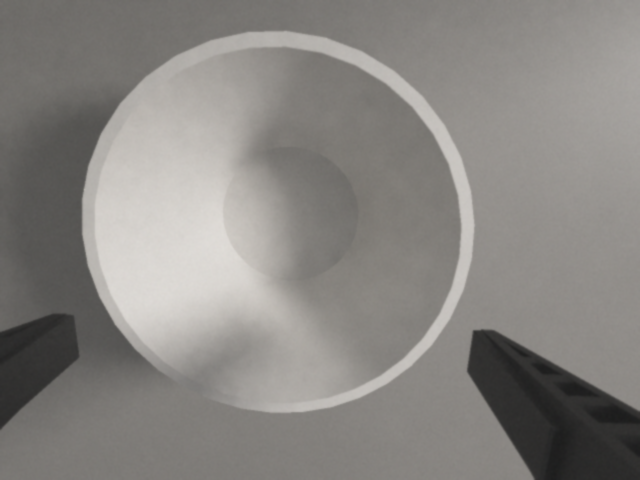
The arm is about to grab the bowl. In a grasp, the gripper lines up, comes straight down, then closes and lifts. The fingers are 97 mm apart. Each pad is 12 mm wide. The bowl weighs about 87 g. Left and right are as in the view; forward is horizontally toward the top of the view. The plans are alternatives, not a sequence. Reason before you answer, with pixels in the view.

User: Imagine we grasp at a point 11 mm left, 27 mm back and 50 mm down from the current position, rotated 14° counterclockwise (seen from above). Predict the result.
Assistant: Open fingertips: (145, 361) and (386, 317)
Their height above the table: 17 mm
Way in: a finger hits the bowl at (408, 365).
Answer: A finger hits the bowl on the way in.

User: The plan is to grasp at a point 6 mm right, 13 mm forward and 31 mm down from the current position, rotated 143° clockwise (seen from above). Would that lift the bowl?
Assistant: Open fingertips: (186, 336) and (435, 168)
Their height above the table: 36 mm
Way in: a finger hits the bowl at (459, 187).
Answer: No.
